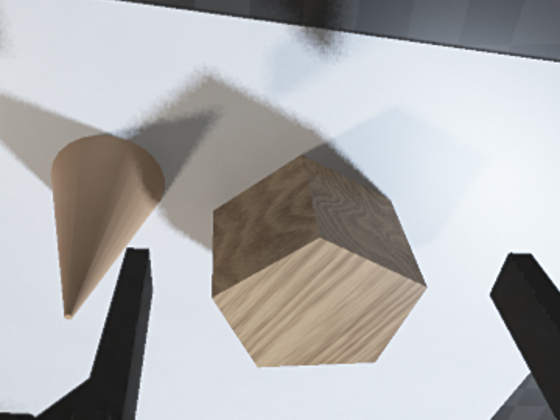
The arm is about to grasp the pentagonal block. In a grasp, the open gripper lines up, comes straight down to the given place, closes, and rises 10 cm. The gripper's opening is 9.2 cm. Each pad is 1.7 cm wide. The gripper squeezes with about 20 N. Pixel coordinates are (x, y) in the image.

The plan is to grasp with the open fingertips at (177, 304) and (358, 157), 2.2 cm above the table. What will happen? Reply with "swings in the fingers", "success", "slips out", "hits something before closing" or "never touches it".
success
